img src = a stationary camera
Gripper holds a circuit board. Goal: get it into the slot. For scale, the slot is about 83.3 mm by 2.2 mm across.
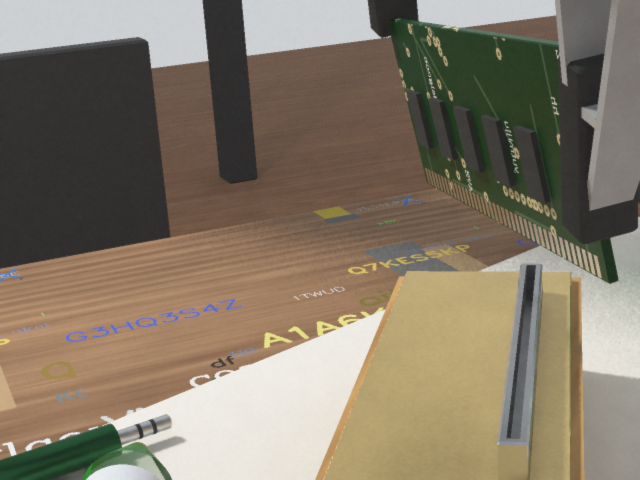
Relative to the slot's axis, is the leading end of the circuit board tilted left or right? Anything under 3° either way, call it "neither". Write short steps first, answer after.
Leading end at x=505, y=223
30 mm back along its center line: x=468, y=64
If it were straight, that would be at x=501, y=58
The difference has a component of 33.0 px left
At about 5.81 px/mm, that's 33.0 / 5.81 = 5.7 mm
Its rear end leans asin(5.7 / 30) = 11° that way, so its leading end points right
So: right
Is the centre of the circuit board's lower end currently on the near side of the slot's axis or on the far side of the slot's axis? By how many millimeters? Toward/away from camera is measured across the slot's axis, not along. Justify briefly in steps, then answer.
Leading end at x=505, y=223, slot at x=523, y=336
Gap along the axis ≈ 25.2 mm
Pushed straight in, it lands at x=507, y=350
Its miss has a component of 13.9 px to the near side
Scale that way ≈ 2.08 px/mm
Offset = 13.9 / 2.08 = 6.7 mm
So: 6.7 mm to the near side
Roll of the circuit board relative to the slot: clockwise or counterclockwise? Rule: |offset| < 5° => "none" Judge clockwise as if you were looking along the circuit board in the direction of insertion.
counterclockwise
